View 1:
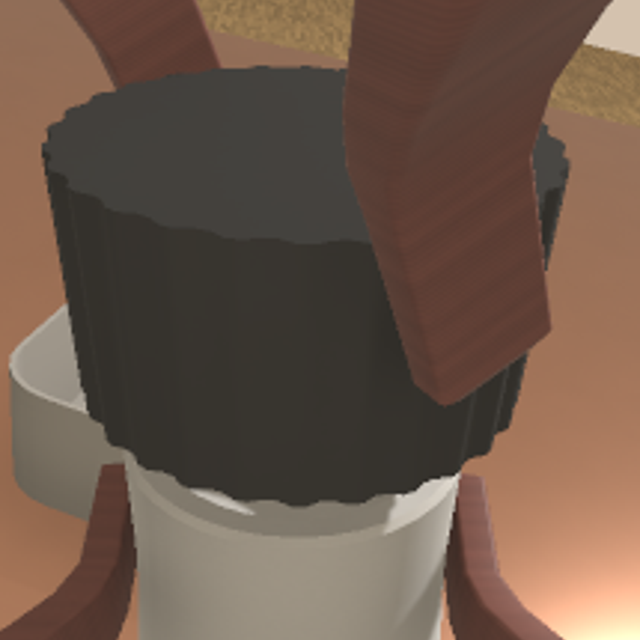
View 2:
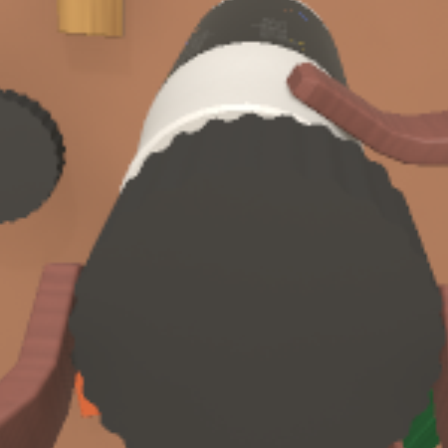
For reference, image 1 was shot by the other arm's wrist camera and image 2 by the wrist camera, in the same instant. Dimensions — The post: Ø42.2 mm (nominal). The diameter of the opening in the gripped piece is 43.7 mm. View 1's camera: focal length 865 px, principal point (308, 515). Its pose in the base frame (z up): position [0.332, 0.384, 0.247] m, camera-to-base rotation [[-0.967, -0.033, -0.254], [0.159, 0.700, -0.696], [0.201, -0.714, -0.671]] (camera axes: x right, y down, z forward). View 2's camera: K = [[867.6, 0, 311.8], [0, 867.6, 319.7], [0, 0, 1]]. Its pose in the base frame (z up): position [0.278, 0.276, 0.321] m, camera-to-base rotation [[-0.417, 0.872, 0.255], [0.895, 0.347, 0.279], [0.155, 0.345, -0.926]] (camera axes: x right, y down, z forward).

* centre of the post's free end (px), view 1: (294, 427)
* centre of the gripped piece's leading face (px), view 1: (300, 367)
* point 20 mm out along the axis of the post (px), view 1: (298, 277)
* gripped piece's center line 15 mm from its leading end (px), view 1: (304, 239)
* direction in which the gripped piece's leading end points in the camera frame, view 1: [-0.03, 0.75, 0.66]
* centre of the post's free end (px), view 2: (244, 233)
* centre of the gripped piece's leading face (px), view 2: (263, 268)
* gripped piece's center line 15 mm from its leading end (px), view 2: (260, 312)
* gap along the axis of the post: 10.8 mm
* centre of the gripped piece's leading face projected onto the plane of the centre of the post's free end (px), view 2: (264, 242)
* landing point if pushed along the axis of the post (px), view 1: (298, 444)
